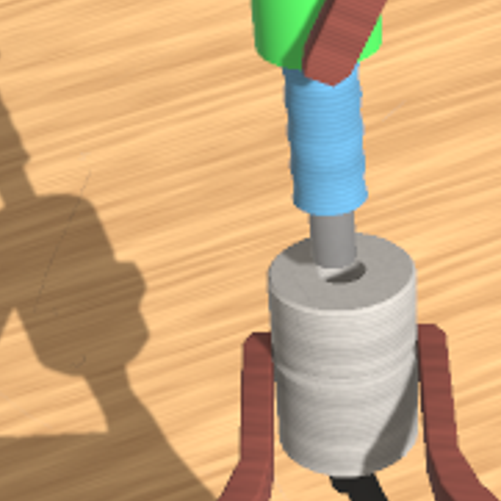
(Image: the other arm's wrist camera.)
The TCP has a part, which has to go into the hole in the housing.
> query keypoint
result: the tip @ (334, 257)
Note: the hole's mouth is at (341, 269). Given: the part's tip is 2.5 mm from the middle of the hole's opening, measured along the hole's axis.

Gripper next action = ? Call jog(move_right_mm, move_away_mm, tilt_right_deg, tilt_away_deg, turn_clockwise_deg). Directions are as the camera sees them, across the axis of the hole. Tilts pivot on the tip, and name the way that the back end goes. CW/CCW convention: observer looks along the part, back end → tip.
jog(0.7, 1.3, 1, 0, 0)

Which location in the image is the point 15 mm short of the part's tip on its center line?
(325, 132)

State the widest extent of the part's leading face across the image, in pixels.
45

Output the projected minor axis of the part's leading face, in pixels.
24

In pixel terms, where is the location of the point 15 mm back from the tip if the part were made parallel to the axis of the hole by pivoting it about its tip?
(328, 132)

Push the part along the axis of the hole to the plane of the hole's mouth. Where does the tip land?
(335, 276)
